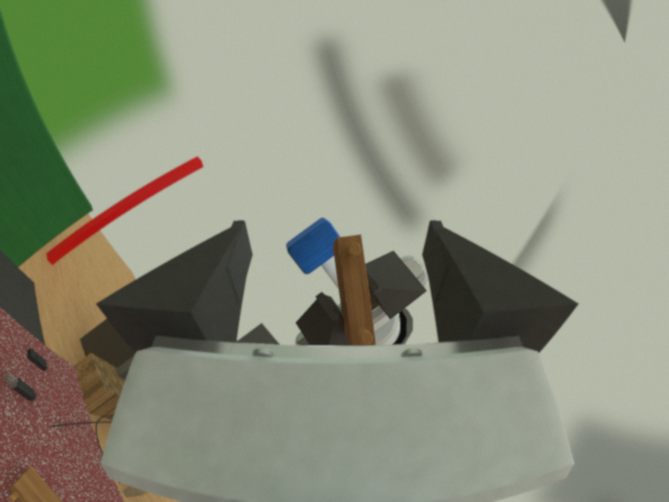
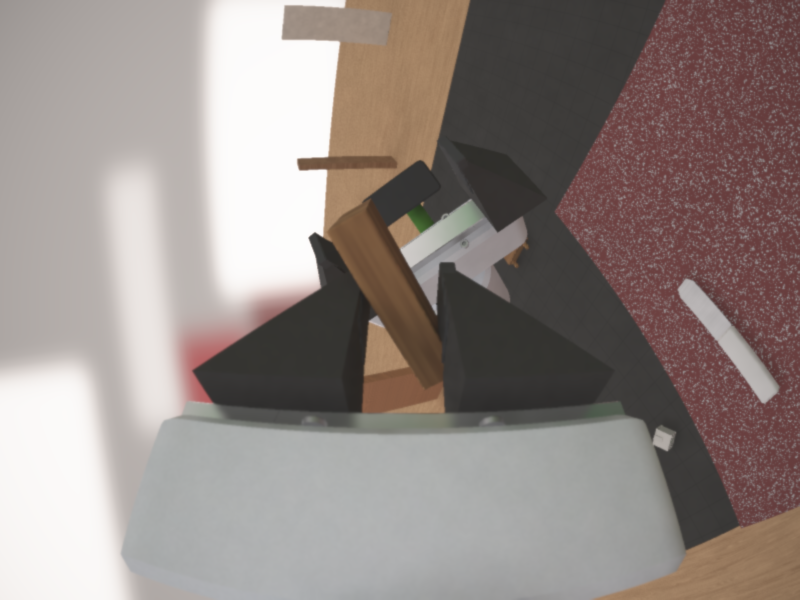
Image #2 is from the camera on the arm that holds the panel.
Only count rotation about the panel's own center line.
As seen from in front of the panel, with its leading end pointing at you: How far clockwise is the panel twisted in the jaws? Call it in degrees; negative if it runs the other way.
28.6

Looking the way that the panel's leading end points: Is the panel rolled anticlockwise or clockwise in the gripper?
Anticlockwise

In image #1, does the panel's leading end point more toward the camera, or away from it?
Toward
